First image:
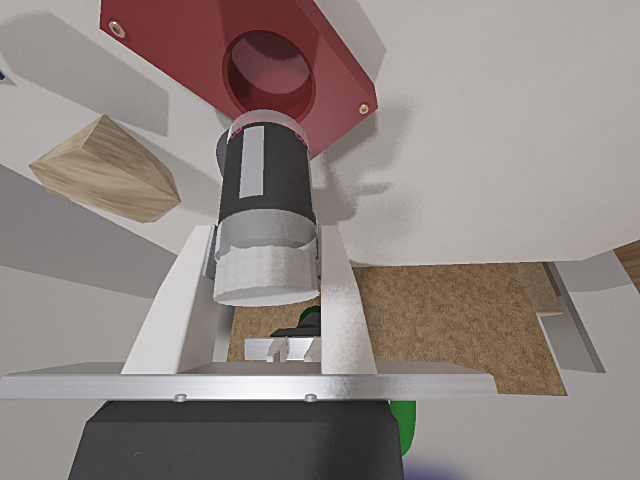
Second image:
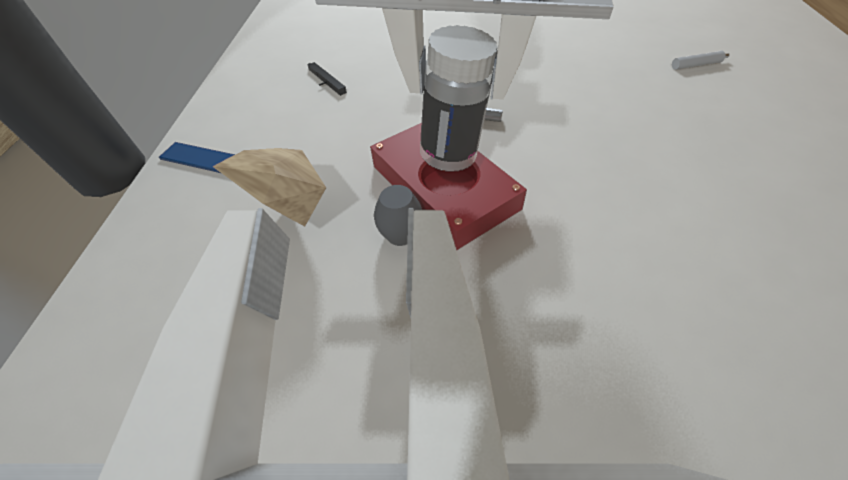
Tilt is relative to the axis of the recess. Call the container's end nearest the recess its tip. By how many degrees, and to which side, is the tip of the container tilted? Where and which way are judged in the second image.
6° to the left
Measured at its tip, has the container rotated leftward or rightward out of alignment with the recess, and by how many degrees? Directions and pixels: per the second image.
Leftward, 6°
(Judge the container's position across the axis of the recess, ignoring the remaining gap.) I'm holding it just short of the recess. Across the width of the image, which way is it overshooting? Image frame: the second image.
To the left.
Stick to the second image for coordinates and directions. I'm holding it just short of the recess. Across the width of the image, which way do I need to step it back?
To the right.
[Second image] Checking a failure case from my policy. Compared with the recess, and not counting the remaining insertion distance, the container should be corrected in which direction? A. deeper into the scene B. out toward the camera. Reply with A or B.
A
